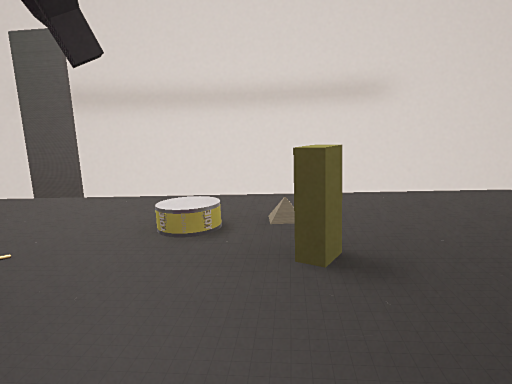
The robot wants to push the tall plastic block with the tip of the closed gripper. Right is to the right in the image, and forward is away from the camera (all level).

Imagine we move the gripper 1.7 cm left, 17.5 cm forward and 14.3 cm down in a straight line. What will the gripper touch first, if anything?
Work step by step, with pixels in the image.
Path of the gripper's tip: [88, 60] to [164, 225]
Height above the table: 16.8 cm to 2.5 cm
Nothing is in the way.
Answer: Nothing
